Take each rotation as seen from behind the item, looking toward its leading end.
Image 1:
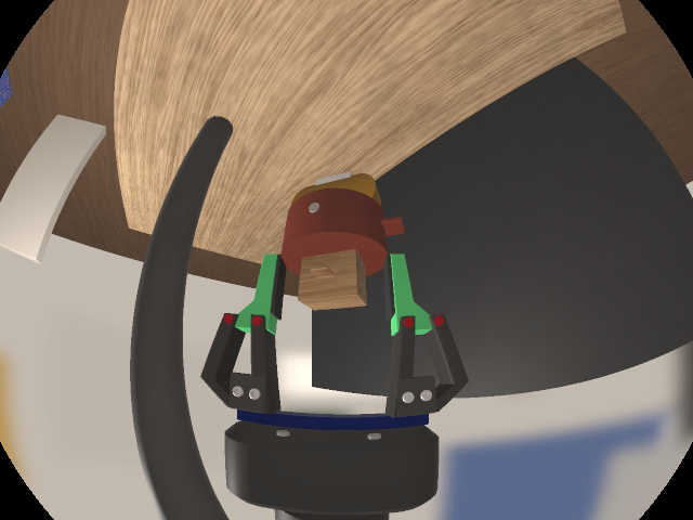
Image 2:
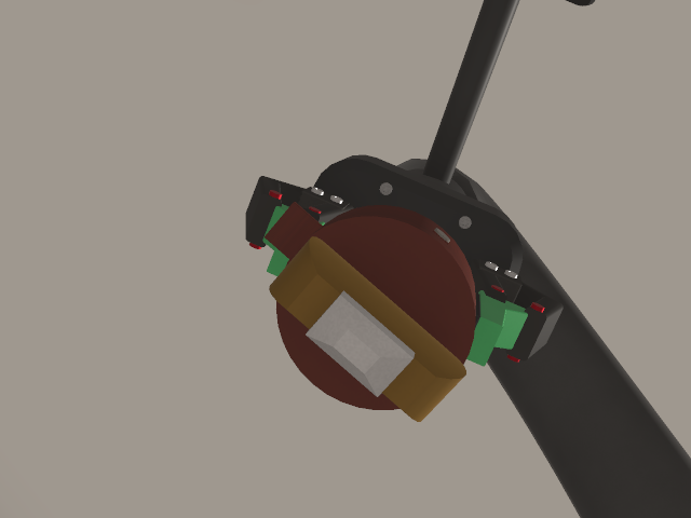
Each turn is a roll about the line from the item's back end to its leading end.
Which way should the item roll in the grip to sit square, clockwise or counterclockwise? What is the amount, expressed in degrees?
clockwise, 18°
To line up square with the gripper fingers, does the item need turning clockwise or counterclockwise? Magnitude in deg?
clockwise, 18°
